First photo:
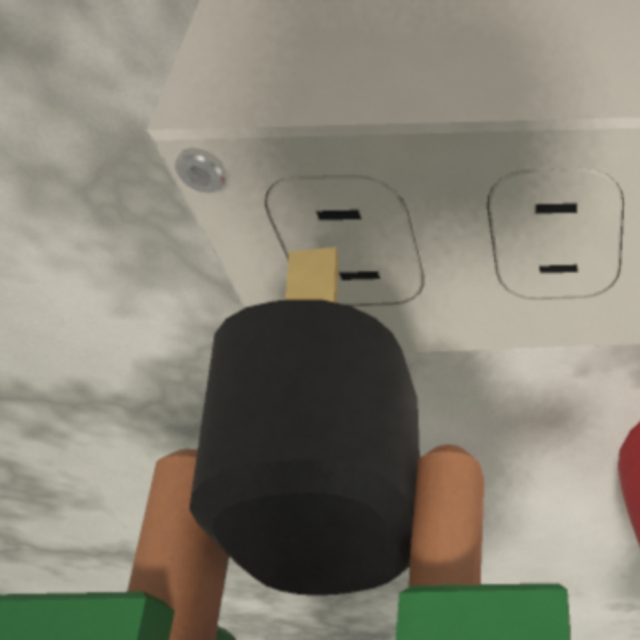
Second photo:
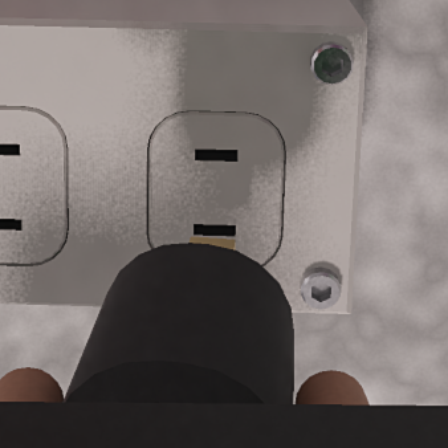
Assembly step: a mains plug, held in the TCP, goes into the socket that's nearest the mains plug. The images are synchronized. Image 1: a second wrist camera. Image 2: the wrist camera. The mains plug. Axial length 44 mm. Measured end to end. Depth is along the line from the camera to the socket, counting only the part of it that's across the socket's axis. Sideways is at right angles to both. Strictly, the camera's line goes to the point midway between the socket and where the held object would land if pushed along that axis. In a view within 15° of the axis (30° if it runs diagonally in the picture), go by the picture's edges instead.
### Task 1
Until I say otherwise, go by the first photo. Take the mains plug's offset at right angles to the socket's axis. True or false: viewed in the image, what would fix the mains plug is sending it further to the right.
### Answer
True
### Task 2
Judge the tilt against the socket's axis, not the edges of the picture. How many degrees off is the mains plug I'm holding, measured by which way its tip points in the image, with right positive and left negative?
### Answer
-5°
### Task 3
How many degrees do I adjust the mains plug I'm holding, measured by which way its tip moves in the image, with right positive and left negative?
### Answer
5°
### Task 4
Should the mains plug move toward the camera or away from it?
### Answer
away
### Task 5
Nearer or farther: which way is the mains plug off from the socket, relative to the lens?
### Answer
Nearer
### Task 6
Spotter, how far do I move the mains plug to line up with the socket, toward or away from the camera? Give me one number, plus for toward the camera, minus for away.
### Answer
-6 mm
